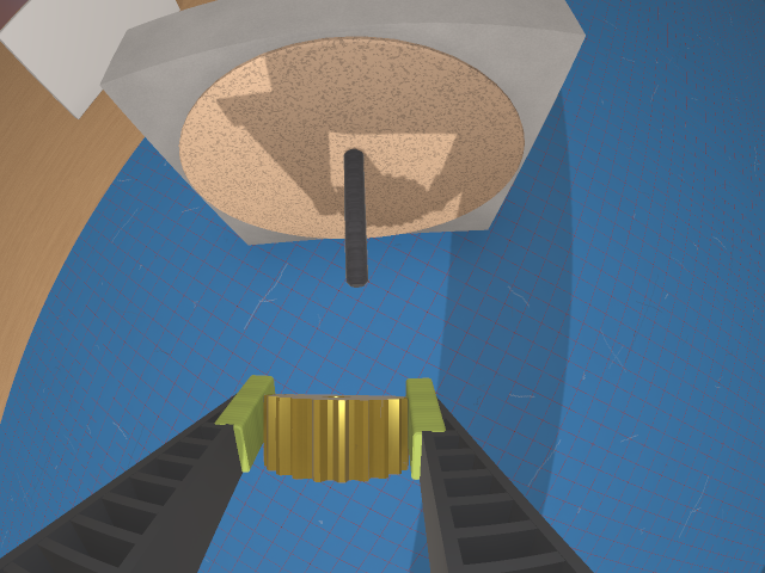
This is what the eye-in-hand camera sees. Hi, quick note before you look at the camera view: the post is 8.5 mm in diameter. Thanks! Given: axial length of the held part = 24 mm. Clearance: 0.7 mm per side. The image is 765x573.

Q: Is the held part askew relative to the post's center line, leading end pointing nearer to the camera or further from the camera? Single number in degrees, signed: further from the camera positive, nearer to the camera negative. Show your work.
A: If it were straight, the held part would be seen about 91° from end-on
It's seen about 92° from end-on
Its tail end leans 92 - 91 = 1° further from the camera, so its leading end points nearer to the camera
So: -1

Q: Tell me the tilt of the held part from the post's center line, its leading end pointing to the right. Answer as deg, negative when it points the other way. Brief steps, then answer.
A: Leading end at (336, 396)
20 mm back along its center line: (336, 454)
If it were straight, that would be at (339, 454)
The difference has a component of 2.9 px to the left
At about 2.94 px/mm, that's 2.9 / 2.94 = 1.0 mm
Its tail end leans asin(1.0 / 20) = 3° that way, so its leading end points to the right
So: +3

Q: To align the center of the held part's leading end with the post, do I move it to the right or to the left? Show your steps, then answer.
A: Leading end at (336, 396), post at (357, 285)
Gap along the axis ≈ 40.5 mm
Pushed straight on, it lands at (333, 282)
Its miss has a component of 24.1 px to the left
Scale that way ≈ 2.73 px/mm
Offset = 24.1 / 2.73 = 8.8 mm
So: right

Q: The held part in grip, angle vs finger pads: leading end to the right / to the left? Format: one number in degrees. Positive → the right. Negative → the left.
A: 0
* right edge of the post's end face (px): (364, 285)
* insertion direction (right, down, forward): [-0.05, -0.96, 0.26]
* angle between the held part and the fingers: 65°
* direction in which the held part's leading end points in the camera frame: [0.00, -0.97, 0.25]
